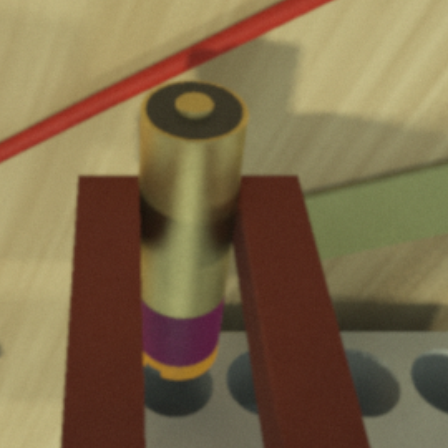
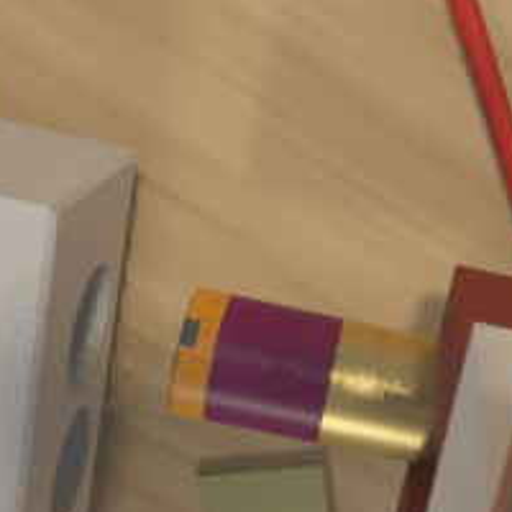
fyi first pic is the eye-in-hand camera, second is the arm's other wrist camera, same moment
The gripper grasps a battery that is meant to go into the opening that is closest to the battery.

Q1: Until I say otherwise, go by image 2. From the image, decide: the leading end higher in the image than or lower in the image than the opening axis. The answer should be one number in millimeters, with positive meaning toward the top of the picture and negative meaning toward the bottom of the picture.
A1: 0.0
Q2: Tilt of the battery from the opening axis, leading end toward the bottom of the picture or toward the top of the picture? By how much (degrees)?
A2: 0 degrees
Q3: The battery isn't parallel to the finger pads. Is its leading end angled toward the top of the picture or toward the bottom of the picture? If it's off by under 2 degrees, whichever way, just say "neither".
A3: neither
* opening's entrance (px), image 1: (173, 382)
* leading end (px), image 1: (176, 346)
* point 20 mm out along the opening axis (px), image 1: (177, 328)
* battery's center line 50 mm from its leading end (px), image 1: (189, 176)
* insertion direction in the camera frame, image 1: [0.00, 0.75, 0.66]
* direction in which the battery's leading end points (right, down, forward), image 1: [0.00, 0.76, 0.65]
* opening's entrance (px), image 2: (89, 329)
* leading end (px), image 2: (185, 349)
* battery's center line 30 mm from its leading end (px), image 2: (392, 394)
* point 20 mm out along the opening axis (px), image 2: (229, 359)
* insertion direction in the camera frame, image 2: [-0.98, -0.21, -0.07]
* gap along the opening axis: 13.6 mm
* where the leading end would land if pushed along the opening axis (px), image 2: (89, 329)
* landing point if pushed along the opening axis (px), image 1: (173, 381)
